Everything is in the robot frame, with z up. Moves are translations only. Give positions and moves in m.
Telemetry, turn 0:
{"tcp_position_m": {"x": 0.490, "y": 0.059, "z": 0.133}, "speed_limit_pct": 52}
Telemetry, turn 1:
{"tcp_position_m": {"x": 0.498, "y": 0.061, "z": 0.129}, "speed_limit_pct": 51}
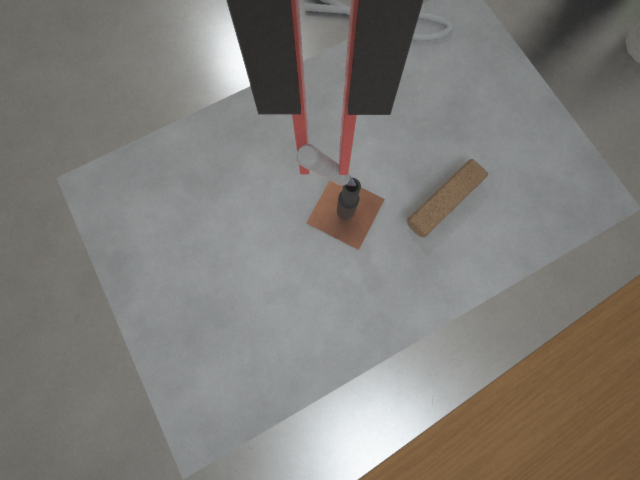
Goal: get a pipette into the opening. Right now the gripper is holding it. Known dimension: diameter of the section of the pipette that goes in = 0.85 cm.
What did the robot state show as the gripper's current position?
{"x": 0.498, "y": 0.061, "z": 0.129}

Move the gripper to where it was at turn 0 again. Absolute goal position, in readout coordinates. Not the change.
{"x": 0.490, "y": 0.059, "z": 0.133}

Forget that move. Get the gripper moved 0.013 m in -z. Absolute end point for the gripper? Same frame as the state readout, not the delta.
{"x": 0.498, "y": 0.061, "z": 0.116}
